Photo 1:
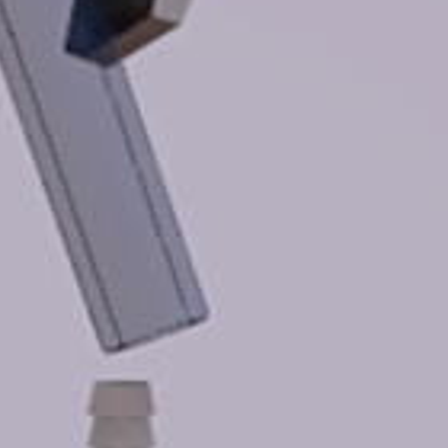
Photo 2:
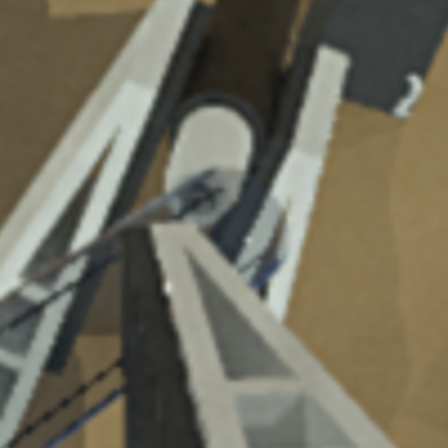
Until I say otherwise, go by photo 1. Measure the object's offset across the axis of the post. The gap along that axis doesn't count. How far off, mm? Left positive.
-3.3 mm
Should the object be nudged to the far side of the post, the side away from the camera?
No
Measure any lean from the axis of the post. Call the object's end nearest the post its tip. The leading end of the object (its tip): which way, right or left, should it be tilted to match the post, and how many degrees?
Left, 20°
